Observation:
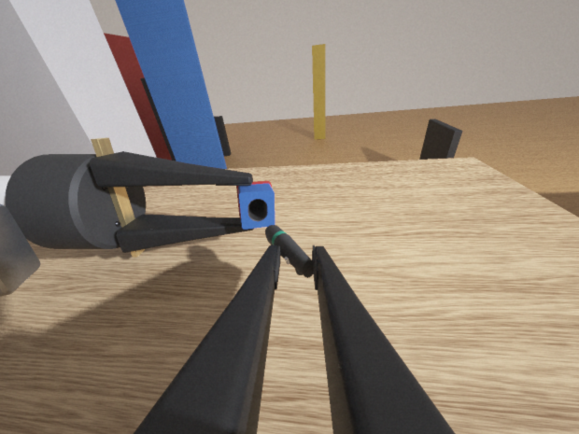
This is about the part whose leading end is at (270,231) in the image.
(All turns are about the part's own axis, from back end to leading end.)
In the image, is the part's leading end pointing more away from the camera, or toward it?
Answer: away
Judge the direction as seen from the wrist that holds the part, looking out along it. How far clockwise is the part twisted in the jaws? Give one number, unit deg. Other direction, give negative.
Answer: -14
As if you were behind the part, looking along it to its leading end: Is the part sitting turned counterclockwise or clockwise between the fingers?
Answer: counterclockwise
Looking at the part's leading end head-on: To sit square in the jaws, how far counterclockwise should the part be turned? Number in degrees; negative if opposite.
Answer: 14
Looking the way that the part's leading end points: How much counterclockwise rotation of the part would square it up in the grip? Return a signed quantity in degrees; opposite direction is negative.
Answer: -14
